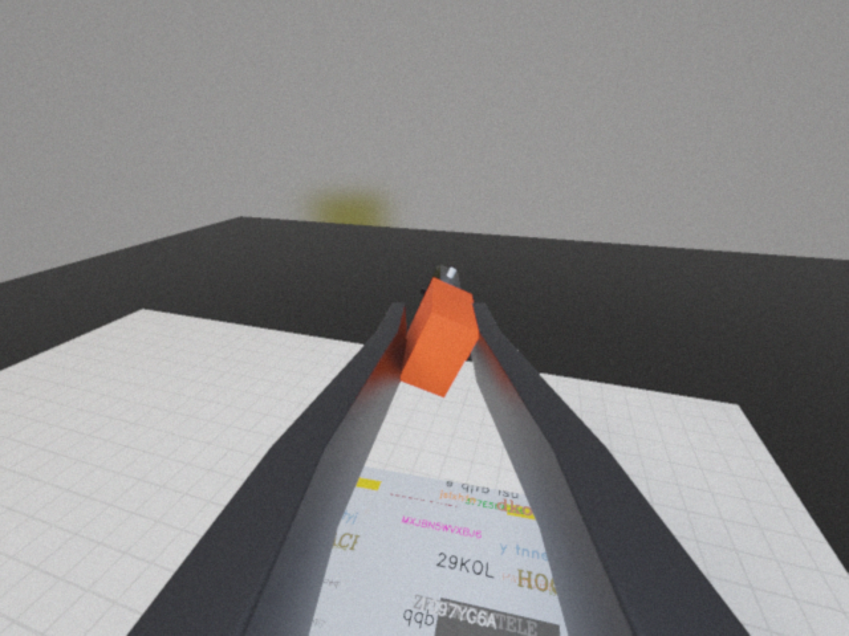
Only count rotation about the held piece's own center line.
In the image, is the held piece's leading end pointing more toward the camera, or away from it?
Away
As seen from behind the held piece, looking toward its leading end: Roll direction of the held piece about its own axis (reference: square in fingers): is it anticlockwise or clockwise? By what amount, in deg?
Clockwise, 25 deg
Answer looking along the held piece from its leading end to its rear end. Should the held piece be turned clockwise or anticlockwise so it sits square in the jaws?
Clockwise
